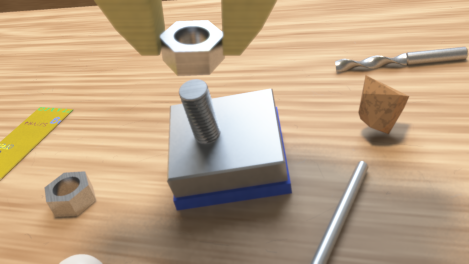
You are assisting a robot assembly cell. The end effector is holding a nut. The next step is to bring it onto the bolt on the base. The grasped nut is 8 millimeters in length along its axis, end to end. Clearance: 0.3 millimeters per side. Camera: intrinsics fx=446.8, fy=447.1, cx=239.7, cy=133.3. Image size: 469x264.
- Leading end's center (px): x=194, y=60
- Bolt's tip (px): x=192, y=88
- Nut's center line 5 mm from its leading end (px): x=192, y=45
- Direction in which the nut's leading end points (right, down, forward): [0.00, 0.72, 0.69]
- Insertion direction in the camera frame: [0.16, 0.64, 0.75]
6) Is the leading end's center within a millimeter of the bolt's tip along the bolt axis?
No
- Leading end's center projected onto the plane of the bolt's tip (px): x=203, y=90
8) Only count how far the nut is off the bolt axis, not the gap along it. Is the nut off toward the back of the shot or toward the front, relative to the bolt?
Toward the front
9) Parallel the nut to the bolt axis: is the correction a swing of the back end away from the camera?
No
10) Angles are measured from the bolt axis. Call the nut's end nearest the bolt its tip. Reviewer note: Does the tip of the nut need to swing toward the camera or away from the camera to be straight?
The tip needs to swing 4° away from the camera.
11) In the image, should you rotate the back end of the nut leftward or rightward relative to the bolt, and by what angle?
Leftward, 10°
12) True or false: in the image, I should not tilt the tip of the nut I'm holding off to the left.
True
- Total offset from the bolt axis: 4 mm
